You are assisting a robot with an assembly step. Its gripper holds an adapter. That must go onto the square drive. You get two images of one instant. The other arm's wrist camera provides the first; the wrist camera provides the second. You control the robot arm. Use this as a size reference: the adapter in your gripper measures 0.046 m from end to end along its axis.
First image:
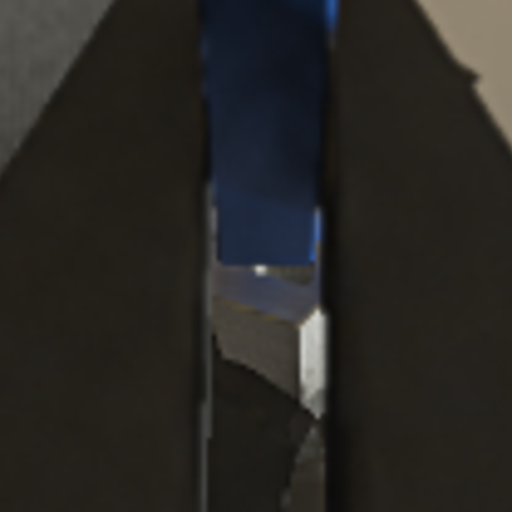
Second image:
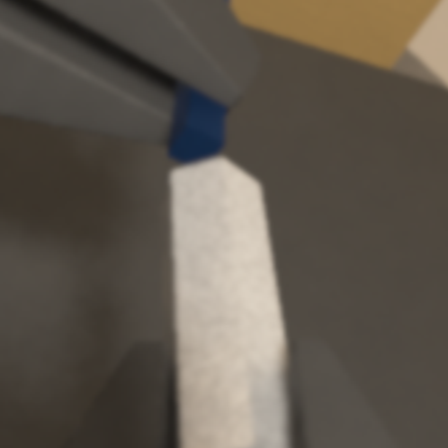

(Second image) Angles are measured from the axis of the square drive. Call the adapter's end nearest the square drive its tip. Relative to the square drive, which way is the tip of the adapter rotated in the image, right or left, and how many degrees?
Left, 5 degrees
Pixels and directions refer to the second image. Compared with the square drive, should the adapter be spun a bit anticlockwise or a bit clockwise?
clockwise
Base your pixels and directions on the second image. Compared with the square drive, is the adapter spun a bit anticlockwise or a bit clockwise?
anticlockwise
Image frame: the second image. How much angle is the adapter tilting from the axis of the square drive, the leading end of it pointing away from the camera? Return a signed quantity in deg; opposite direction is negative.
-1
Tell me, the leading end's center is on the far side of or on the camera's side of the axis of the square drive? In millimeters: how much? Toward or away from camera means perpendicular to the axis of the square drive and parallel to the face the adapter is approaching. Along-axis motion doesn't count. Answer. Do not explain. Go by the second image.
0 mm
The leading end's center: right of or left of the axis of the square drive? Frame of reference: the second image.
Right
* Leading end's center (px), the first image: (277, 224)
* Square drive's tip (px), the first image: (265, 213)
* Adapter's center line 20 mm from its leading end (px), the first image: (281, 273)
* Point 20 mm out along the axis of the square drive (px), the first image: (265, 294)
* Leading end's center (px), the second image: (209, 196)
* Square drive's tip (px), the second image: (195, 150)
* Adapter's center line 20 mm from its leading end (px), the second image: (219, 301)
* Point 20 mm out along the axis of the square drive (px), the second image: (187, 237)
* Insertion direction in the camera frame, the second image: [-0.01, -0.51, 0.86]
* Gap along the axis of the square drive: 10 mm
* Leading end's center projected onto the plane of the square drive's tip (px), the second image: (212, 153)
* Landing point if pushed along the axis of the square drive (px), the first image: (277, 177)
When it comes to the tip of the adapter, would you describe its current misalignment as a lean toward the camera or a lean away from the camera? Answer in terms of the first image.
Toward
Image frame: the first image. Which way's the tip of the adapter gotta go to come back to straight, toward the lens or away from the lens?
Away
